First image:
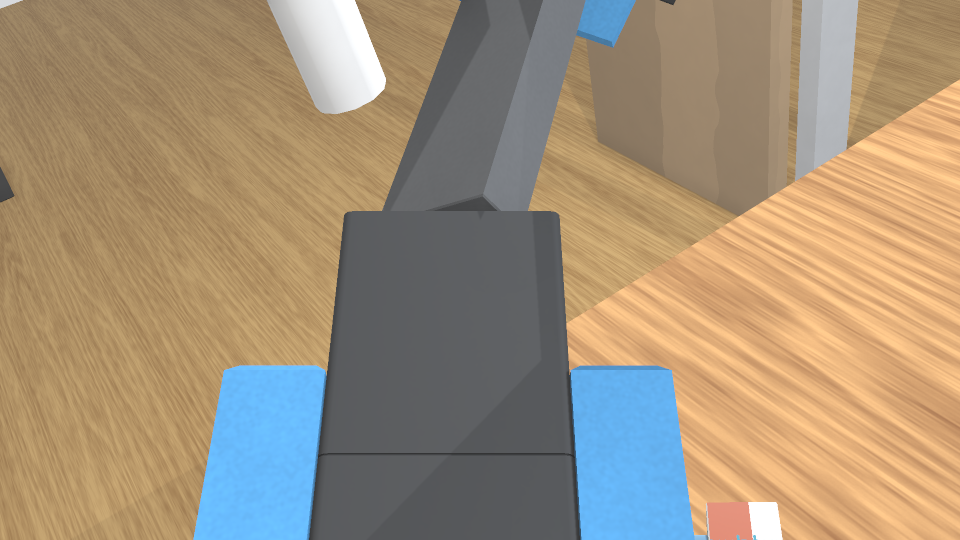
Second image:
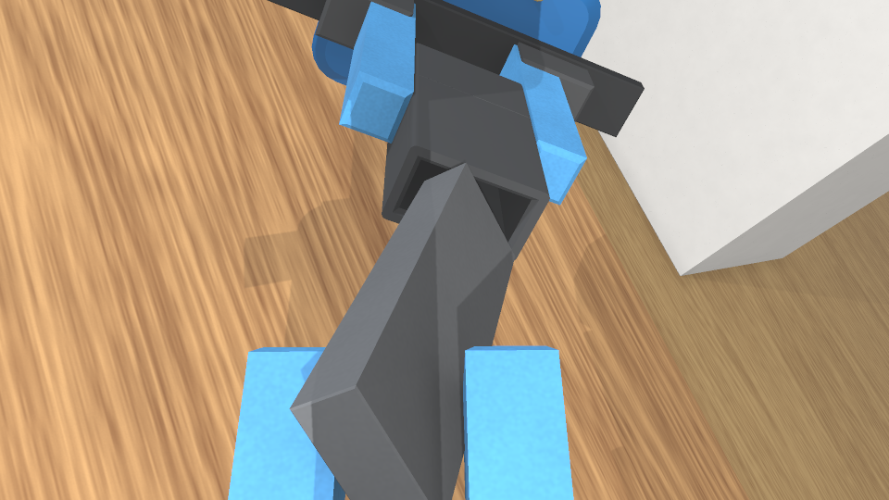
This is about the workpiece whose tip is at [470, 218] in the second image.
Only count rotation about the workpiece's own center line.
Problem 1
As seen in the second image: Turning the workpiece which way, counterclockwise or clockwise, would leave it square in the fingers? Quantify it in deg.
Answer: 28.1° clockwise
